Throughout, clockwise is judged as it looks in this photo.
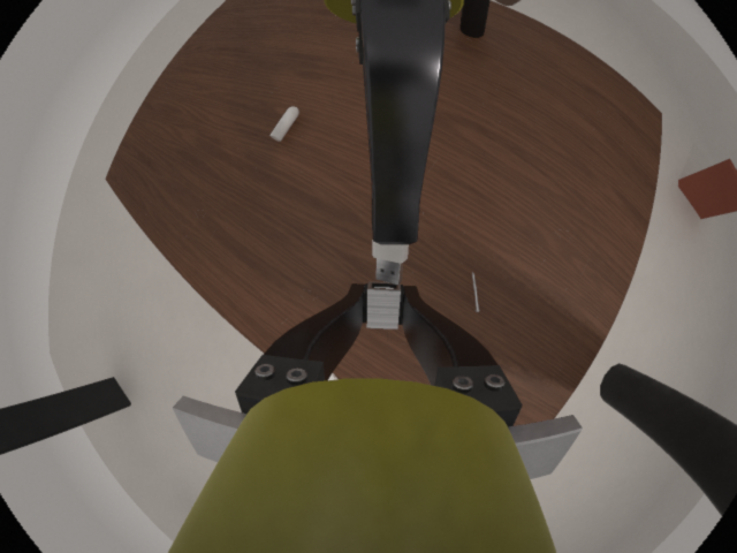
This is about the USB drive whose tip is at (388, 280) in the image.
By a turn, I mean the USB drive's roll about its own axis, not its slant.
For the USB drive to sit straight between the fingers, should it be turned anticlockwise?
Yes
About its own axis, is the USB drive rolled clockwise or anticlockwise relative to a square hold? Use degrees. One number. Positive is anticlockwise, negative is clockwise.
-28
